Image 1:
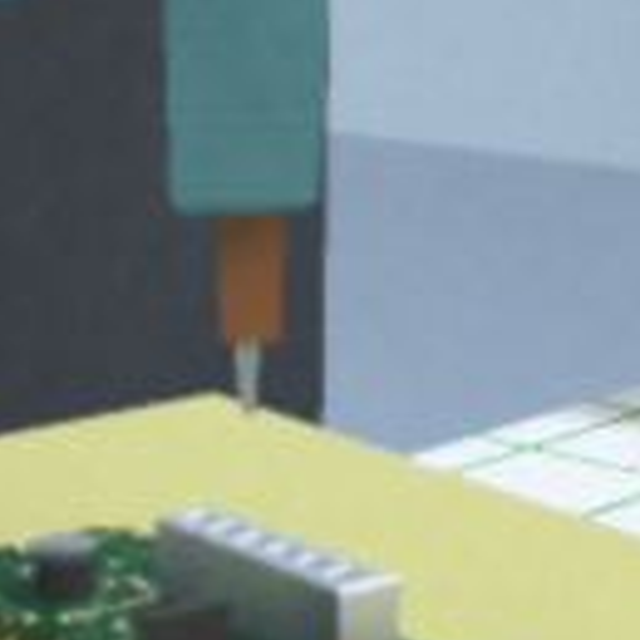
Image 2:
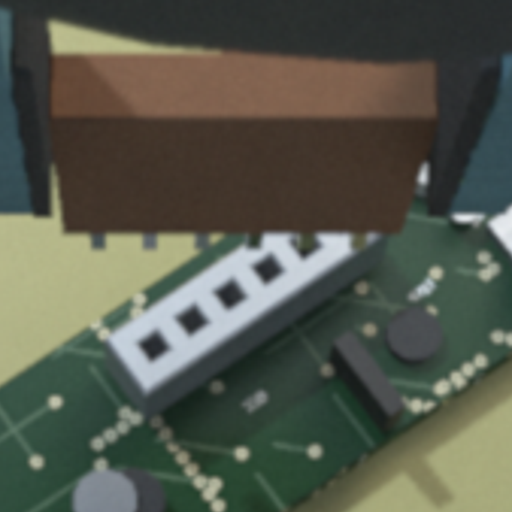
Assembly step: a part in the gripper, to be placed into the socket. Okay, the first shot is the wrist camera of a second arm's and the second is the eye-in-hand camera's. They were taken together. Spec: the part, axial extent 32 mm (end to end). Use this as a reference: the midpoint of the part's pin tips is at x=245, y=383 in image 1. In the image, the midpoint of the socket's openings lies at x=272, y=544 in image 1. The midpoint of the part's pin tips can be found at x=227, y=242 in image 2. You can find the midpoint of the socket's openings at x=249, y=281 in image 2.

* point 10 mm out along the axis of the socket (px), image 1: x=273, y=458
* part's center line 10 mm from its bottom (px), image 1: x=246, y=294
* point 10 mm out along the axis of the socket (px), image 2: x=253, y=245

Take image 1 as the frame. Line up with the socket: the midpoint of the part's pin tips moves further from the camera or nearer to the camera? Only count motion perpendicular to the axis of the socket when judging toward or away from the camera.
nearer

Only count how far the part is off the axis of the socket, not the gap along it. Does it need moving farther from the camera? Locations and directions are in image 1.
No.

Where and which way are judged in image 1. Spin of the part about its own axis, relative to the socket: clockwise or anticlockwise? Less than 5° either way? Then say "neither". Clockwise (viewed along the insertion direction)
clockwise

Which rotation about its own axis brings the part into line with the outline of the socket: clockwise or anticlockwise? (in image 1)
anticlockwise
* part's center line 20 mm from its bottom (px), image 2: x=236, y=150
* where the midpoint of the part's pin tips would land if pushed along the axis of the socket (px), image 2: x=221, y=306
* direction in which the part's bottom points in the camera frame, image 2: [0.00, 0.21, 0.98]

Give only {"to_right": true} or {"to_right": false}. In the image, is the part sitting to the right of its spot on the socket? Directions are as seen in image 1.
{"to_right": false}

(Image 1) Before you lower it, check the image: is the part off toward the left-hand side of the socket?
Yes
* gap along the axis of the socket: 18 mm
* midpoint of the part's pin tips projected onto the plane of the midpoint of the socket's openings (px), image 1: x=244, y=536
